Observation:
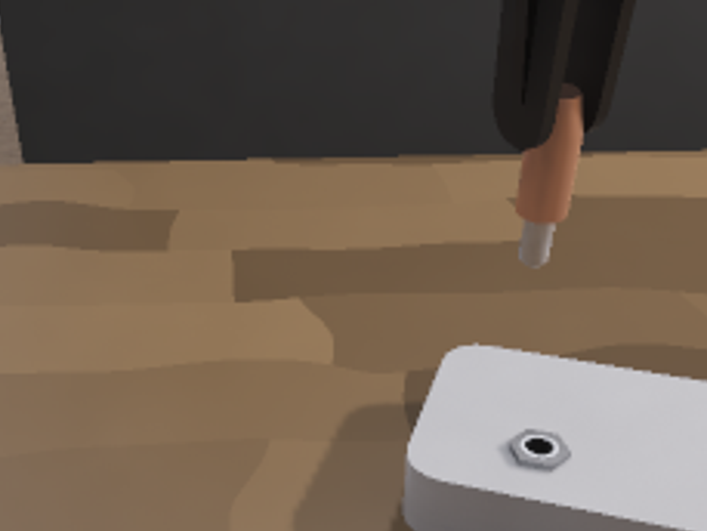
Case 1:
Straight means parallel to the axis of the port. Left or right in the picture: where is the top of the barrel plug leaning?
Right
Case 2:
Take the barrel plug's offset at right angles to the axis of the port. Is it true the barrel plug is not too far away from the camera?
Yes
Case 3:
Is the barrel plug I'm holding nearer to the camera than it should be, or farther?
It's nearer than it should be.
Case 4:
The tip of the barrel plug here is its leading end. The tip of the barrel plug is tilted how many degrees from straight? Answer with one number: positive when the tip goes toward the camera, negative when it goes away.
-8°
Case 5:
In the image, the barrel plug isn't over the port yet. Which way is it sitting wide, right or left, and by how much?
Left, 6.8 mm
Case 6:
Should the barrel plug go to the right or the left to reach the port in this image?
The right
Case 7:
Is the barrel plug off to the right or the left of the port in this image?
The left
